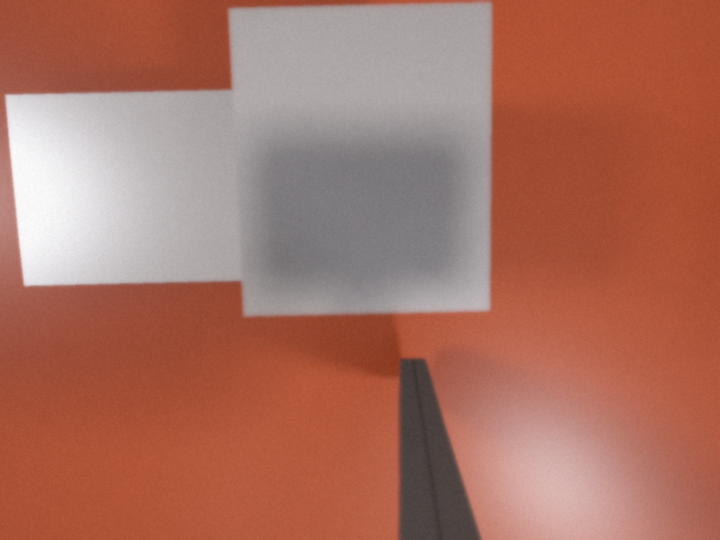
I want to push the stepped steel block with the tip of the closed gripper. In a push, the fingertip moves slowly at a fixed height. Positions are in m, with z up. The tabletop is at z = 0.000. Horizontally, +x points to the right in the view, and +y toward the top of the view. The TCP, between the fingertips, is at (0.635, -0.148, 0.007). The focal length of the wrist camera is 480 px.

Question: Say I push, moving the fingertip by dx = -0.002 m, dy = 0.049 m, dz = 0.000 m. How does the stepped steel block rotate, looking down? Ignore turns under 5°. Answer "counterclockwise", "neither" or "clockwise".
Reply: counterclockwise
